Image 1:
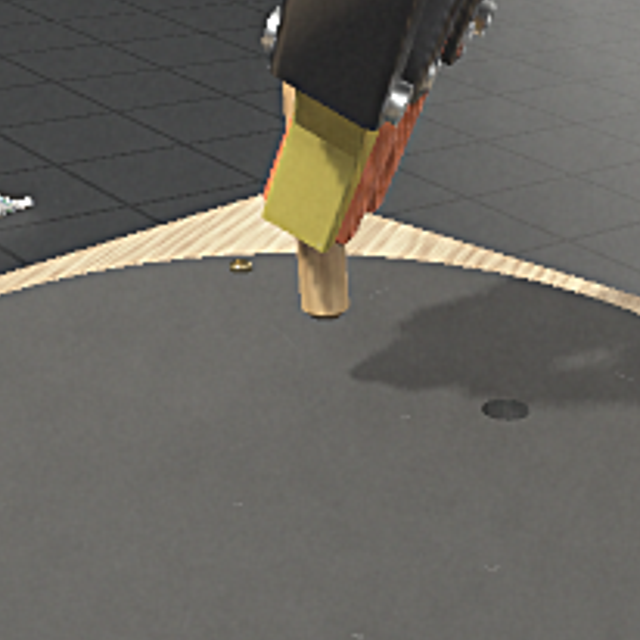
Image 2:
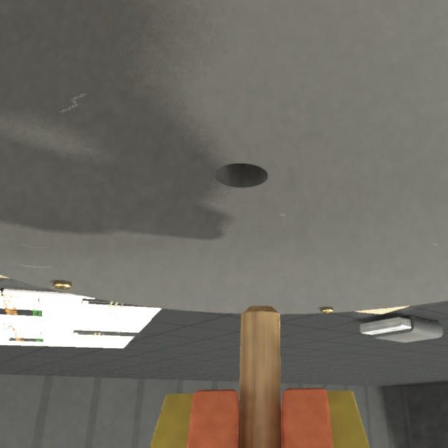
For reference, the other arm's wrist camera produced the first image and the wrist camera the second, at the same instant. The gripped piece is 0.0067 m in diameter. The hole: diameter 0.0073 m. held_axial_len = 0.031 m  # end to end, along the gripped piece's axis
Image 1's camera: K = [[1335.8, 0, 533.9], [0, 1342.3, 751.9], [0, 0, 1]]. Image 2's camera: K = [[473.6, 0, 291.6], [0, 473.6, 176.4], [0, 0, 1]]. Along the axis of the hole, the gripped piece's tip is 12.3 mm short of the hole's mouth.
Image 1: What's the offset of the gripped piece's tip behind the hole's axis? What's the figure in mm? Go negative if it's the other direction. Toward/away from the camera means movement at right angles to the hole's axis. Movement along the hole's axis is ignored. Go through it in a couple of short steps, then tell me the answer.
Image 1: tip at (326, 314), hole at (505, 409)
Image 2: tip at (260, 307), hole at (241, 176)
Let g be the gap along the axis, d the offset away from image 1's camera, and s the offset to the right in image 1
s ≈ -26.1 mm
In image 1 it looks 11.5 mm out along the axis: 0.91 g + 0.42 d + 0.03 s = 11.5
In image 2 it looks 3.8 mm across the axis (right is positive): -0.97 d - 0.25 s = 3.8
Solving: g = 12.2 mm, d = 2.8 mm
Final answer: +2.8

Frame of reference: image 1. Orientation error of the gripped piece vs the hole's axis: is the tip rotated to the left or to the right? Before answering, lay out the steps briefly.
Tip at (326, 314)
10 mm back along its center line: (320, 242)
If it were straight, that would be at (323, 243)
The difference has a component of 2.7 px to the left
At about 7.35 px/mm, that's 2.7 / 7.35 = 0.4 mm
Its back end leans asin(0.4 / 10) = 2° that way, so its tip points to the right
Final answer: Right

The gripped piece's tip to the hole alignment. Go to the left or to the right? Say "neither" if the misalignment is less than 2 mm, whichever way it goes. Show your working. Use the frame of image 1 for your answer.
Tip at (326, 314), hole at (505, 409)
Gap along the axis ≈ 12.3 mm
Pushed straight in, it lands at (329, 396)
Its miss has a component of 176.8 px to the left
Scale that way ≈ 6.78 px/mm
Offset = 176.8 / 6.78 = 26.1 mm
Final answer: Right

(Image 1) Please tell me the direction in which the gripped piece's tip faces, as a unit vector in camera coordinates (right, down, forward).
[-0.02, 0.78, 0.62]

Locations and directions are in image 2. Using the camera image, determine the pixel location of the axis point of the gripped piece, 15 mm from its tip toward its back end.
(259, 403)

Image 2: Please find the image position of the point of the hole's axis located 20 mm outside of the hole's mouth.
(237, 327)

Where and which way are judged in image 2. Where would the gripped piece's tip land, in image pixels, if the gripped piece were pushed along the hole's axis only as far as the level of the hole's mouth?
(260, 240)

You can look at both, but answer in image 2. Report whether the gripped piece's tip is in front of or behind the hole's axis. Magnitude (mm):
26.0 mm behind

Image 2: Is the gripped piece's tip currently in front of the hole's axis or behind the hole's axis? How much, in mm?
26.0 mm behind

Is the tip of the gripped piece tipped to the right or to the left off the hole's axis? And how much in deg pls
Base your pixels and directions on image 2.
0°
